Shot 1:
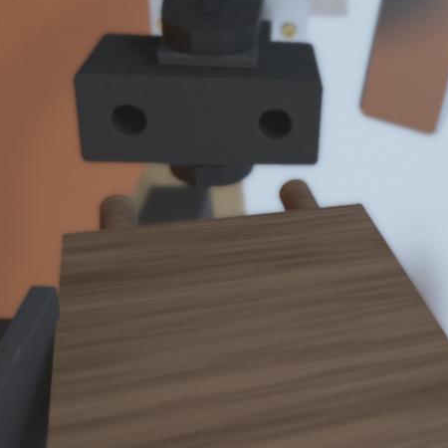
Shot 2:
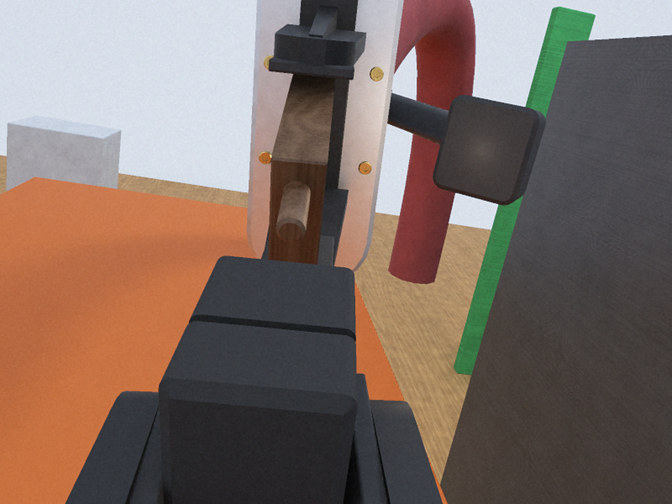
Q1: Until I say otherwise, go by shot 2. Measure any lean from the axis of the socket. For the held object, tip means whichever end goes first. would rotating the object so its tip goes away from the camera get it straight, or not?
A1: no
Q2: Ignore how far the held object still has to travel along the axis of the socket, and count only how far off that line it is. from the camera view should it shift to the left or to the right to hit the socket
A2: to the right
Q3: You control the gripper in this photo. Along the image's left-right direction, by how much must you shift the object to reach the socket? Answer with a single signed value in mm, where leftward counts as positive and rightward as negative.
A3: -1.4 mm
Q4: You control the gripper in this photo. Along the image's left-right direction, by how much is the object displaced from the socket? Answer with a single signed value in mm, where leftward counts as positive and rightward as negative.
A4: +1.4 mm
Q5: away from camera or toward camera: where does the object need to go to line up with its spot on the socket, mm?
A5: away from camera, 2.6 mm
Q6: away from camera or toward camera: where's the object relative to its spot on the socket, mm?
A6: toward camera, 2.6 mm
